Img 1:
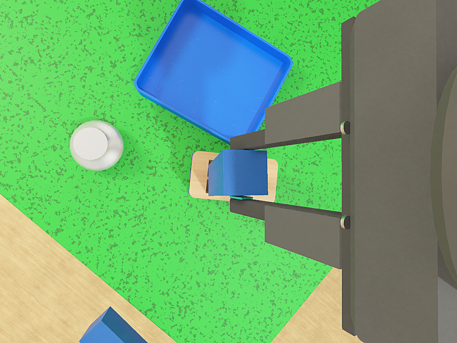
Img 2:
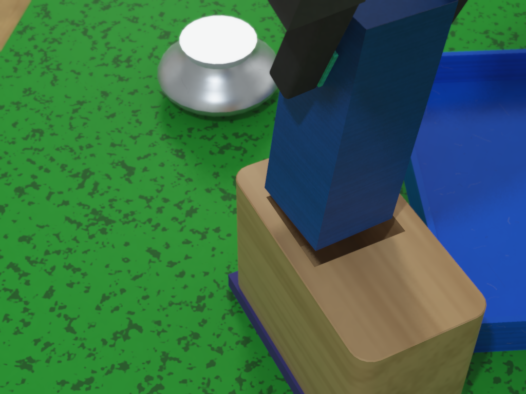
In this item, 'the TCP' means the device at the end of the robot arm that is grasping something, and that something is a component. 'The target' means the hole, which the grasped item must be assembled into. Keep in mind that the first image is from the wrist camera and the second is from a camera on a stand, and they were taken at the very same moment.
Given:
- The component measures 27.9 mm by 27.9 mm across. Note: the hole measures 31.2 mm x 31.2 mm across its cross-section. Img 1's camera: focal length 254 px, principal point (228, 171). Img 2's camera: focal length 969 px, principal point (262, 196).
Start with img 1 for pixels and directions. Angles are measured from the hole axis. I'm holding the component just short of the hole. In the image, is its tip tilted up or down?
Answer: Down
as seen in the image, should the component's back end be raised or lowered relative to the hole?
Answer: it should be lowered.
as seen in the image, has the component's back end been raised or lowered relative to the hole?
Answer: it's been raised.
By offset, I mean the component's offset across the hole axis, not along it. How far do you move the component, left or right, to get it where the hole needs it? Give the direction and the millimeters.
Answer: 0.9 mm right
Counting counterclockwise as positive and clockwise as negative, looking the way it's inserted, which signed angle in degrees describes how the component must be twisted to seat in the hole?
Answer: -5.4°
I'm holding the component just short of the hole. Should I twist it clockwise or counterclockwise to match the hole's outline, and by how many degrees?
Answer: Clockwise, 5.4 degrees.
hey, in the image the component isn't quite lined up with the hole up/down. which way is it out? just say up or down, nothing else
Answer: down
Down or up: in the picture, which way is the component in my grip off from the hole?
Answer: down
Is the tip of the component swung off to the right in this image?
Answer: No.
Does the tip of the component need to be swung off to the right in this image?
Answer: Yes.
